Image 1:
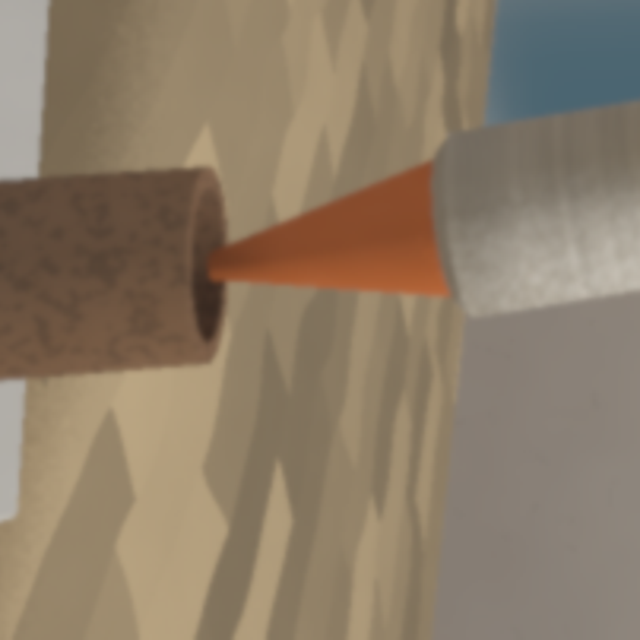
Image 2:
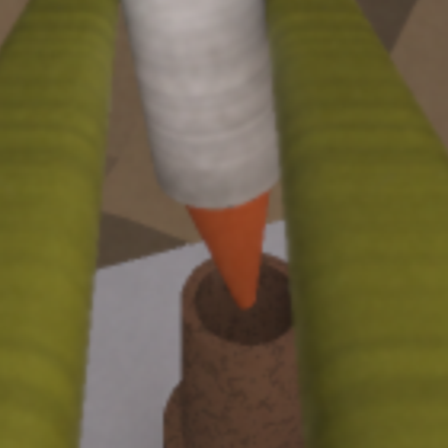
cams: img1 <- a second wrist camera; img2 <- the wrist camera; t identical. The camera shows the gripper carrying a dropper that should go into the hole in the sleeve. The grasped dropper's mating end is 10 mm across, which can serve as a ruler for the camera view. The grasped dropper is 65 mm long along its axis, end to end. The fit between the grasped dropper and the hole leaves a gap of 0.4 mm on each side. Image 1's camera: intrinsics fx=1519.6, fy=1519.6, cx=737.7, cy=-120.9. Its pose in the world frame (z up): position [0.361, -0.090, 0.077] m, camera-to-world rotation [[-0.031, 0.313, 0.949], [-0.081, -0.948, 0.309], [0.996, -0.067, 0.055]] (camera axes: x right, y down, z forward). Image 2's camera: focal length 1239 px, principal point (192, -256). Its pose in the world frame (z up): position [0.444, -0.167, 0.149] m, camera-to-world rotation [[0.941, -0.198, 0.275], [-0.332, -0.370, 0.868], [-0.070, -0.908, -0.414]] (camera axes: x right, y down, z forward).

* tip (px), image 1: (212, 265)
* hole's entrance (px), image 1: (209, 263)
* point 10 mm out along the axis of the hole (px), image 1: (353, 253)
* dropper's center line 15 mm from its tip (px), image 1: (422, 230)
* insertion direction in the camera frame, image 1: [-0.99, 0.04, -0.13]
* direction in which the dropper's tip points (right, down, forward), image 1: [-0.99, 0.16, -0.03]
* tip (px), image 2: (245, 300)
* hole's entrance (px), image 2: (246, 301)
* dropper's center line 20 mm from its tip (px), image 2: (218, 143)
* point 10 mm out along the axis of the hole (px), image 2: (248, 226)
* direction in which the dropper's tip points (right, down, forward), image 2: [0.15, 0.92, 0.36]
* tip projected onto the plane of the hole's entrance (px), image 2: (245, 303)
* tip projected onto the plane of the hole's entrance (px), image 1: (208, 266)

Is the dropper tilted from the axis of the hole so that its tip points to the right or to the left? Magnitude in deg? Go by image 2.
9° right

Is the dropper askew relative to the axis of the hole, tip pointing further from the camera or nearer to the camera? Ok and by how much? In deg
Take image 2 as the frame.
1° nearer

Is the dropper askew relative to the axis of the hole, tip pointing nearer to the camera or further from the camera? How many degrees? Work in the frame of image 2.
1° nearer

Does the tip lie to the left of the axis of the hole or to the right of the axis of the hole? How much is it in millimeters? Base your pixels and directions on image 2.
0 mm

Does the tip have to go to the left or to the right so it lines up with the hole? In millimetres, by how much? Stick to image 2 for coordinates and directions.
0 mm

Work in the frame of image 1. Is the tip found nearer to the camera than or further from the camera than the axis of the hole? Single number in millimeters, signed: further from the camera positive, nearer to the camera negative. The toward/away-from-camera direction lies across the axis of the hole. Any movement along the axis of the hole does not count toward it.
0
